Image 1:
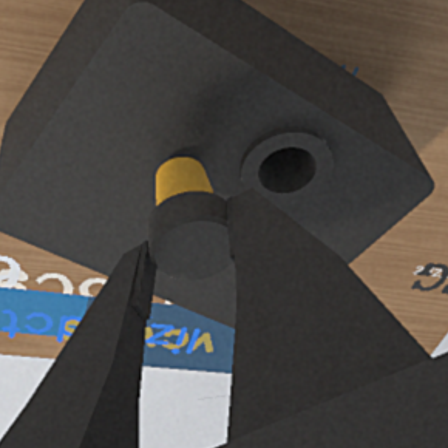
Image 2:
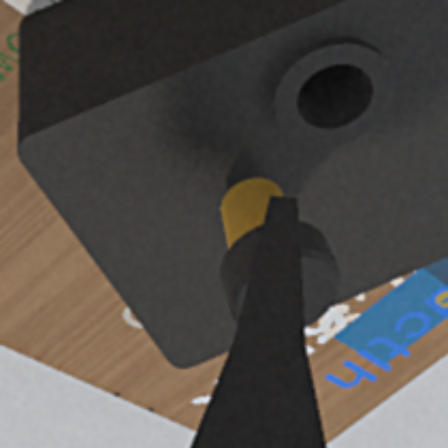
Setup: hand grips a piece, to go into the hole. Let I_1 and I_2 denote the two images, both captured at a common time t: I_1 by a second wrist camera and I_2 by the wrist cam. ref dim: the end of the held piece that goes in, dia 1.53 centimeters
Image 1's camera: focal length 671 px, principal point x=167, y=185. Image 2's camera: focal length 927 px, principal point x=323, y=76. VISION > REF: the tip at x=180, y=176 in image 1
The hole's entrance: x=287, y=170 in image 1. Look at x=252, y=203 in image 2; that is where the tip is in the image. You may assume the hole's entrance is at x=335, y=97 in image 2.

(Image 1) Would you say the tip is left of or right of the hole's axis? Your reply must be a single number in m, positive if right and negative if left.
-0.0277

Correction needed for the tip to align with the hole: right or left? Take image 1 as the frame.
right

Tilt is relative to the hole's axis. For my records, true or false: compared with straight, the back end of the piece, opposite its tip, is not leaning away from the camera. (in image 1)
False

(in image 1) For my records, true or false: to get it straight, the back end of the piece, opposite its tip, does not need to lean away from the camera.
True

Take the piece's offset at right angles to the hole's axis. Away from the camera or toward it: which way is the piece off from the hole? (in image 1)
toward

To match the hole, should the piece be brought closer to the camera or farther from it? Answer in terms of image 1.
Farther

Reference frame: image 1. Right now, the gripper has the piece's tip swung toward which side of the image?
Left
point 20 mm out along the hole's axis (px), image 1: x=304, y=221
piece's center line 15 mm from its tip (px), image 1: x=188, y=215
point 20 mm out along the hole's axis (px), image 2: x=364, y=160
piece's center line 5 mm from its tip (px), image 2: x=258, y=219
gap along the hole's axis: 0.0019 m
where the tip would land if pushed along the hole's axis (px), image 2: x=250, y=197
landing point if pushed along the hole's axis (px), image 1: x=179, y=172
